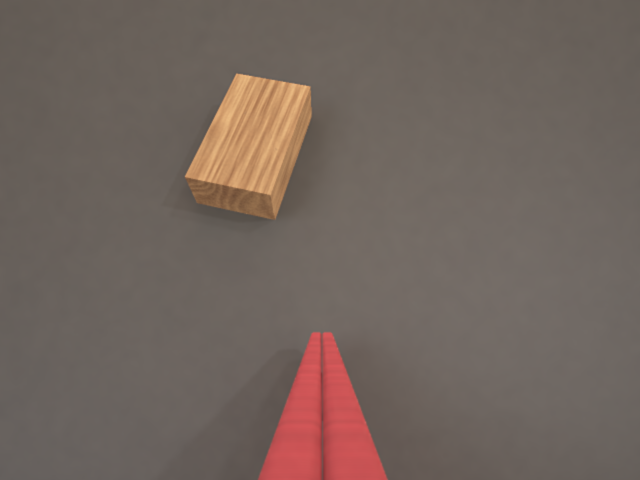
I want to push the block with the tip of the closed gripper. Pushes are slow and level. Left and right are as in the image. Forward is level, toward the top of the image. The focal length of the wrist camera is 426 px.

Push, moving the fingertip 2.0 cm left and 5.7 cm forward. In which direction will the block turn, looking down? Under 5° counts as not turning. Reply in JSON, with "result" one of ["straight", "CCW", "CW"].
{"result": "straight"}
